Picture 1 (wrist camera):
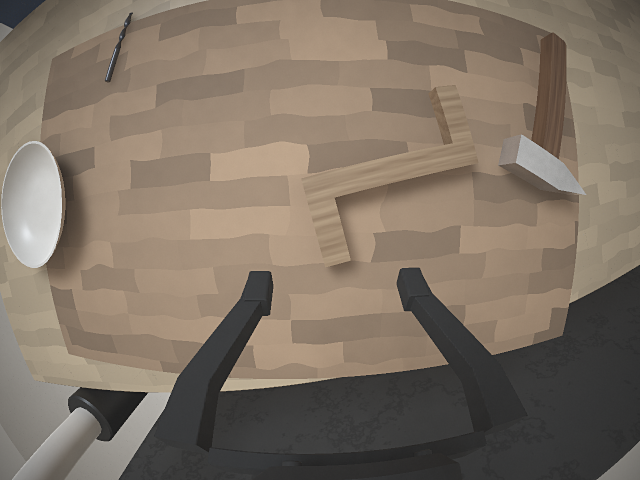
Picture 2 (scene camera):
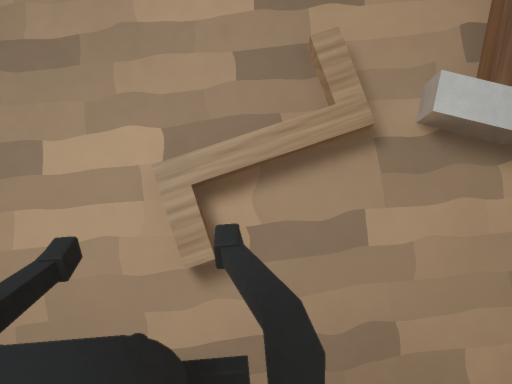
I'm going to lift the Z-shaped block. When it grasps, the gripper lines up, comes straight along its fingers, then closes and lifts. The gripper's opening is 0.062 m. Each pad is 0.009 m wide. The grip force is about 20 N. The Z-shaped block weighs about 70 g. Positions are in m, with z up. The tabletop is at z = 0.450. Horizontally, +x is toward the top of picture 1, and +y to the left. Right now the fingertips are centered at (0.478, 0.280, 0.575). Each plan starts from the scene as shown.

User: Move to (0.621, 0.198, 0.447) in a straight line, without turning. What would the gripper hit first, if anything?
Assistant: The Z-shaped block

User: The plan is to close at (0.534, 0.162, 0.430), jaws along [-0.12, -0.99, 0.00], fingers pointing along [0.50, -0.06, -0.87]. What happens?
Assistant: A finger hits the table on the way in.

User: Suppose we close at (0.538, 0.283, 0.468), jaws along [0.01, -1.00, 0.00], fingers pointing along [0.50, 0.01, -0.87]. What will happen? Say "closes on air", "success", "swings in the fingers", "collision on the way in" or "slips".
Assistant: collision on the way in

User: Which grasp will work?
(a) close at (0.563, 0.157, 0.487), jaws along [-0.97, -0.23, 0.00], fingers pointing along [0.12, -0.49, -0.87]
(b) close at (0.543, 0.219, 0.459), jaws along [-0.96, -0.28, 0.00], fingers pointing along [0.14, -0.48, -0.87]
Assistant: (b)

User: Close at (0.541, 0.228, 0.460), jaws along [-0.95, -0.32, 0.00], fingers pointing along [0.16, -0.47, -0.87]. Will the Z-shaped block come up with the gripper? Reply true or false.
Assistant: true

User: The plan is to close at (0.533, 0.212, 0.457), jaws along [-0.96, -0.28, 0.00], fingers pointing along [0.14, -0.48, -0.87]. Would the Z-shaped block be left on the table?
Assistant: No

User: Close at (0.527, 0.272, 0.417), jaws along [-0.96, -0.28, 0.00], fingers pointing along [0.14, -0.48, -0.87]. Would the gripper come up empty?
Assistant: Yes.

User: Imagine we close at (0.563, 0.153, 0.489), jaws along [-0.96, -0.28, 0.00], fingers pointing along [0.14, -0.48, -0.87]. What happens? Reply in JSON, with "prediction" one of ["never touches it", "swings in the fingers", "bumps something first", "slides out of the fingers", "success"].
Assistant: {"prediction": "never touches it"}
